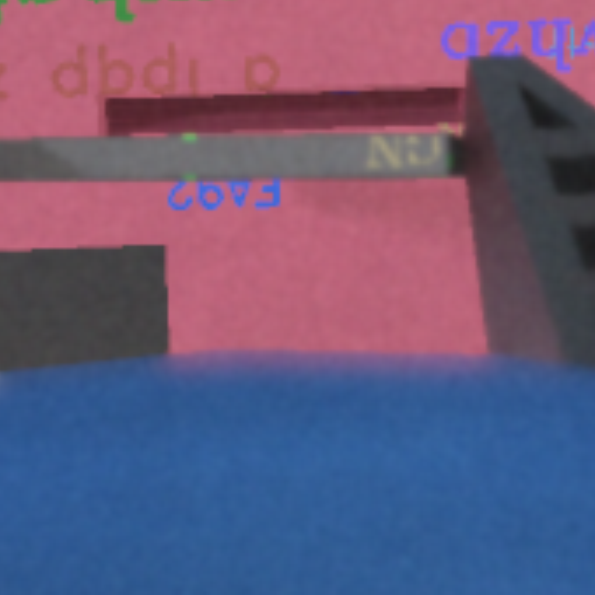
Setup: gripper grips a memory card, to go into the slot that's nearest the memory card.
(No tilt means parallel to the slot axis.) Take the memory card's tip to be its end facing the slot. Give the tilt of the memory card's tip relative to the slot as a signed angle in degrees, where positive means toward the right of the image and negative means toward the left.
+11°
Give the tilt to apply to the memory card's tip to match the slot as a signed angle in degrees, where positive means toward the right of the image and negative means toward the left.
-11°
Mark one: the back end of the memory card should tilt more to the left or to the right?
right
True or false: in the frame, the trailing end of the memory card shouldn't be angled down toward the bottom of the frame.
False
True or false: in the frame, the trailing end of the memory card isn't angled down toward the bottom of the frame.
True
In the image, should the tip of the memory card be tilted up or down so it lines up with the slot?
up
